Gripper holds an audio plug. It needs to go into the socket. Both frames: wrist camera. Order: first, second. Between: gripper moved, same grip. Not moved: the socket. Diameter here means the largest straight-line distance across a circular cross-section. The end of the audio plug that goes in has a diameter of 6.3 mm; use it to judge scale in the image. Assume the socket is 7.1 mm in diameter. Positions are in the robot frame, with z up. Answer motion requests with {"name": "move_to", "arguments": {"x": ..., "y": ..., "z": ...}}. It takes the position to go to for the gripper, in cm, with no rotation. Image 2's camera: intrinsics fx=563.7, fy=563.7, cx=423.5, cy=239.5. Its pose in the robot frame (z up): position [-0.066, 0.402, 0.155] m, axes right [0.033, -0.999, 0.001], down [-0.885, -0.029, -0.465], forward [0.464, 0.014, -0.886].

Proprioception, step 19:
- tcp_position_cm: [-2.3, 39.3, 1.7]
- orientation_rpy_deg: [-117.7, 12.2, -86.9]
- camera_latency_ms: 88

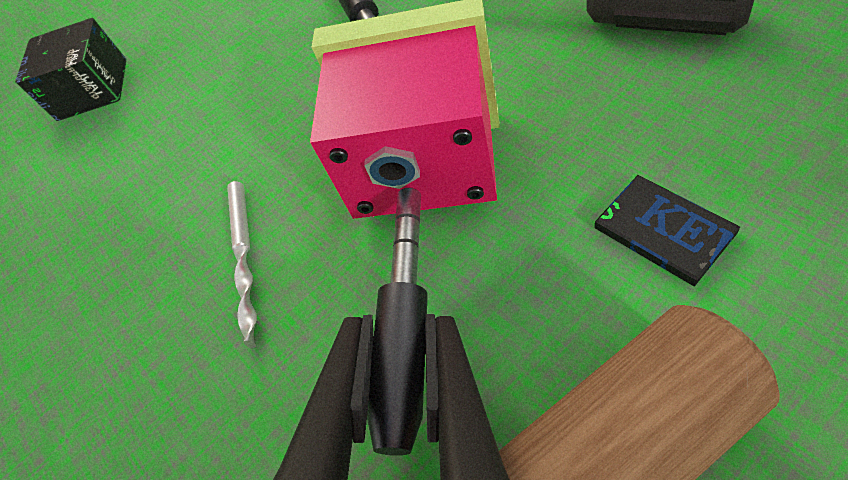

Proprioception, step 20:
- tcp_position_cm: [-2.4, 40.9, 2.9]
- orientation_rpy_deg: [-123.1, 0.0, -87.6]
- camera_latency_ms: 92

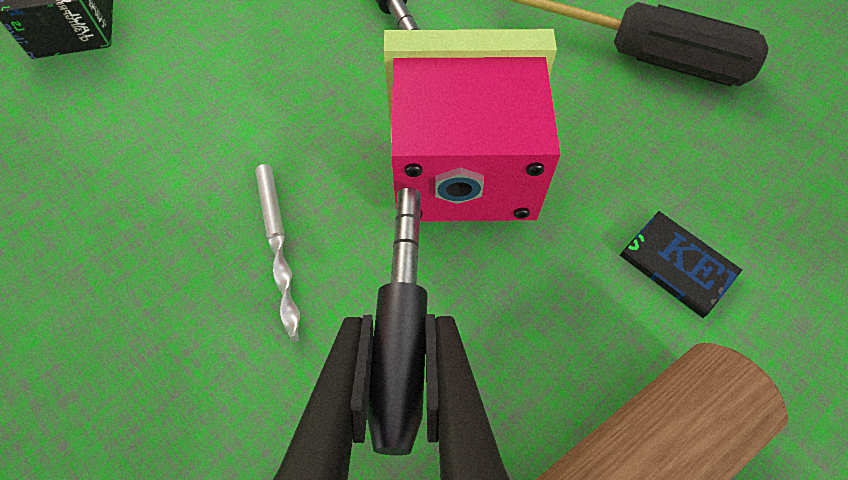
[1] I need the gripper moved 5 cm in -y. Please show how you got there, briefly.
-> Now at [-2.4, 40.9, 2.9]
Move by [0.0, -5.0, 0.0]
x: -2.4 + 0.0 = -2.4
y: 40.9 - 5.0 = 35.9
z: 2.9 + 0.0 = 2.9
Answer: {"name": "move_to", "arguments": {"x": -2.4, "y": 35.9, "z": 2.9}}
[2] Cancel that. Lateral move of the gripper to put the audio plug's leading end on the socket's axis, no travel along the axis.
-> {"name": "move_to", "arguments": {"x": -2.3, "y": 39.6, "z": 2.8}}
